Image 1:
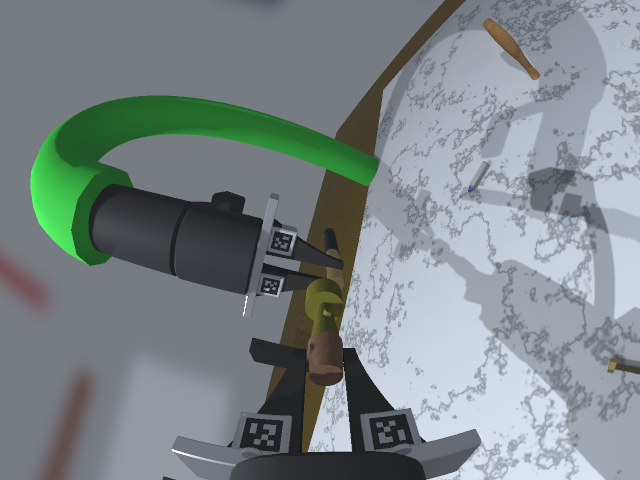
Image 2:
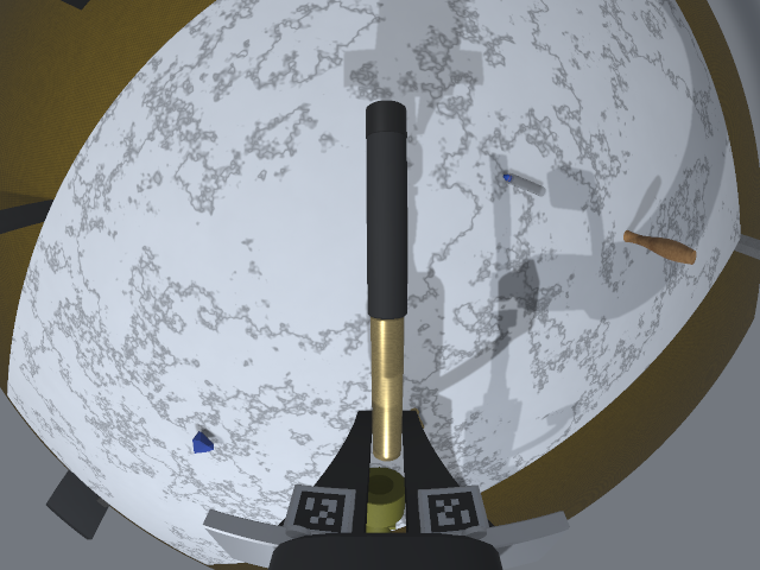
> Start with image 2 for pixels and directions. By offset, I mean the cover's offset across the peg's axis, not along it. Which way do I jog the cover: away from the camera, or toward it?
away

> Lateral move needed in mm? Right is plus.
3 mm

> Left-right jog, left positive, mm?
-3 mm
